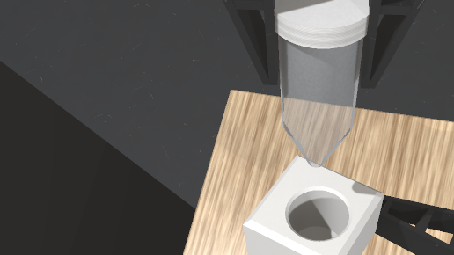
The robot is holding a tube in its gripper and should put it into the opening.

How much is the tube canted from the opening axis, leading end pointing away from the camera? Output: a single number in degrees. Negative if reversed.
-0.1

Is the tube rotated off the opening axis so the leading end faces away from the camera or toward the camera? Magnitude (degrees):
Toward, 0.1 deg
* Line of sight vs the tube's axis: 40.8 deg
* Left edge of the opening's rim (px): [288, 211]
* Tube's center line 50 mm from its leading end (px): [321, 24]
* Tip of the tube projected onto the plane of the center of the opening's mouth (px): [314, 203]

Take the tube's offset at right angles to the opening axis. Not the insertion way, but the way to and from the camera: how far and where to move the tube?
4 mm closer to the camera

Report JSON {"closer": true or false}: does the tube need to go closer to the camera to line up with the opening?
{"closer": true}
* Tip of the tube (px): [316, 161]
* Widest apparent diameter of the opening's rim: 61 px
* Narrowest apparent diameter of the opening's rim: 50 px
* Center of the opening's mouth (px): [318, 212]
